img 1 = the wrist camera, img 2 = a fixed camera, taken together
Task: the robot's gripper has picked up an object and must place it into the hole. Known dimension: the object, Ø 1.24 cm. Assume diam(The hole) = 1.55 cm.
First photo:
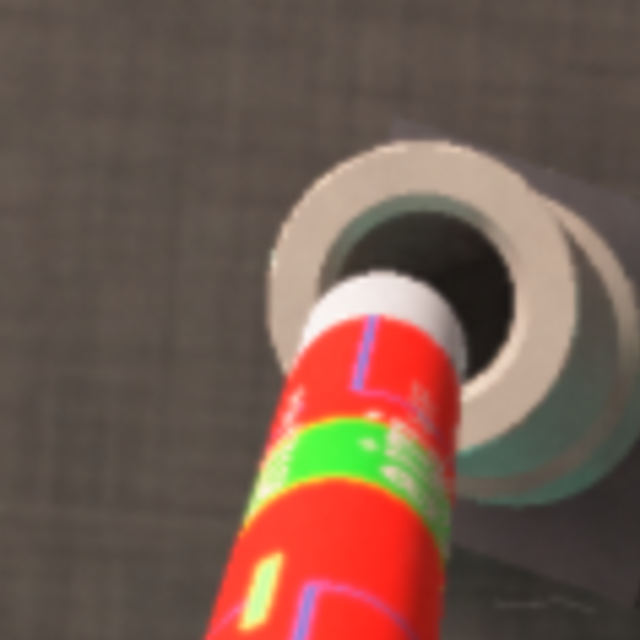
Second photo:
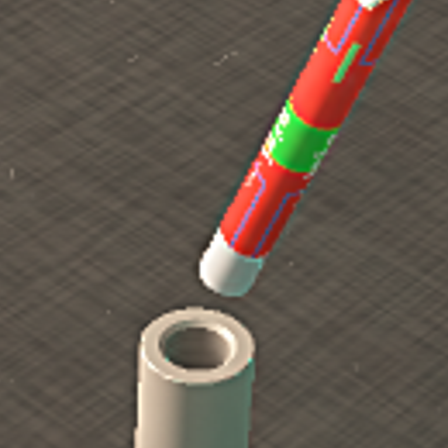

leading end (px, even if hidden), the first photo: (385, 351)
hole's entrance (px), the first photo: (423, 300)
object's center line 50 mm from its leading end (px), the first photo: (345, 548)
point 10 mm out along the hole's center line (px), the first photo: (404, 288)
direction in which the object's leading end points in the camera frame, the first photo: [-0.10, -0.39, 0.92]
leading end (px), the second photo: (223, 278)
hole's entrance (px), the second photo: (197, 344)
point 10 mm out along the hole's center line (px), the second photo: (199, 311)
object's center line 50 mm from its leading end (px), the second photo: (306, 127)
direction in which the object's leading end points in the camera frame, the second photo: [-0.36, 0.70, 0.62]
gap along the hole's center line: 23 mm
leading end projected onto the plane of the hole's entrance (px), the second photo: (219, 355)
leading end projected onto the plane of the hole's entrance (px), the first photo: (429, 373)

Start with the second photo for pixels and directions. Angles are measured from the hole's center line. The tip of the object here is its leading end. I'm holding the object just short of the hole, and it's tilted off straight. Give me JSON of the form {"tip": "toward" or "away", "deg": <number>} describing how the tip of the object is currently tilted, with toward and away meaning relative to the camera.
{"tip": "away", "deg": 6.4}

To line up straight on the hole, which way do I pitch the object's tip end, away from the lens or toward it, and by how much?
Toward the lens, 6.4°

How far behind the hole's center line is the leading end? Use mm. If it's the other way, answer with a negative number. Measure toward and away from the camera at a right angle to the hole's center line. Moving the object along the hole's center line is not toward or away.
-3

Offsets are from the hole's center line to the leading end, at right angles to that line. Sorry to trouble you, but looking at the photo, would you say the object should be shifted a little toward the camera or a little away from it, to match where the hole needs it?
away

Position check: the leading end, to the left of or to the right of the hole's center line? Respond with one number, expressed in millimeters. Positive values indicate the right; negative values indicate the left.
+5

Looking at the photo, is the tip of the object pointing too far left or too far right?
It's pointing too far left.
